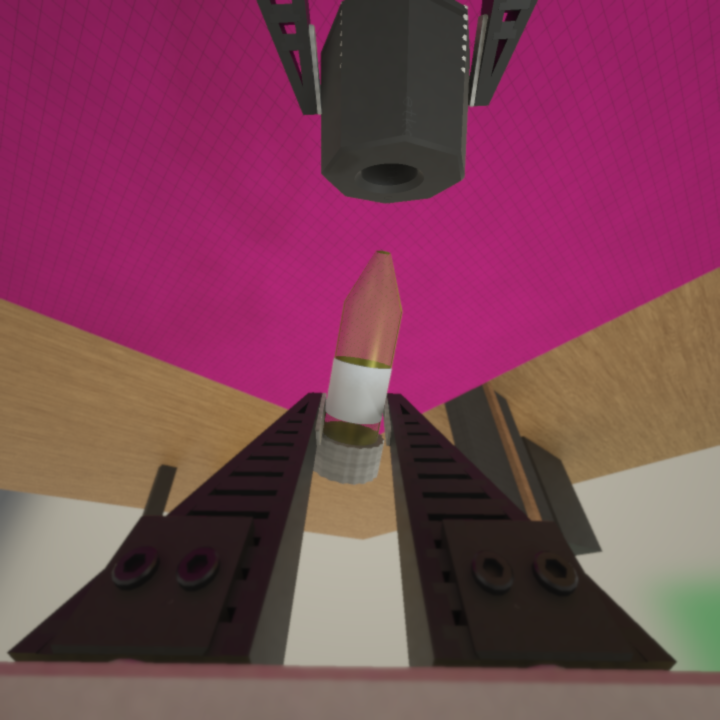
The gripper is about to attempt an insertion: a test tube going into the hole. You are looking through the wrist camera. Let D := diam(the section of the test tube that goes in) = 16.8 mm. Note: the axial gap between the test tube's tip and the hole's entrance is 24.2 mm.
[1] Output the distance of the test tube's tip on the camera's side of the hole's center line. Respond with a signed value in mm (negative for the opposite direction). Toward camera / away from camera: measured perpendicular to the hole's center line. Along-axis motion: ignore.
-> +12.9

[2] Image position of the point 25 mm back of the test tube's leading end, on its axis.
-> [366, 341]

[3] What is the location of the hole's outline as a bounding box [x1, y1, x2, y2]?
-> [360, 166, 417, 191]

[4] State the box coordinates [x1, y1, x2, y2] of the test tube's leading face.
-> [375, 250, 390, 254]

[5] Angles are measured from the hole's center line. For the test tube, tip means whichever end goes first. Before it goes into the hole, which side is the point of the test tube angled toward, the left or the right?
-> It's angled toward the right.

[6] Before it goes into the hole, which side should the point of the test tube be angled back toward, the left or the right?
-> It should be angled back toward the left.

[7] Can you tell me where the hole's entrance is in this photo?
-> [389, 180]

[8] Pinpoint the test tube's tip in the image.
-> [383, 252]

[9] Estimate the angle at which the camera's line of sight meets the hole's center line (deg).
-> 68

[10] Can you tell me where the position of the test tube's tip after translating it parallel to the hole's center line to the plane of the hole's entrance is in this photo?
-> [385, 159]
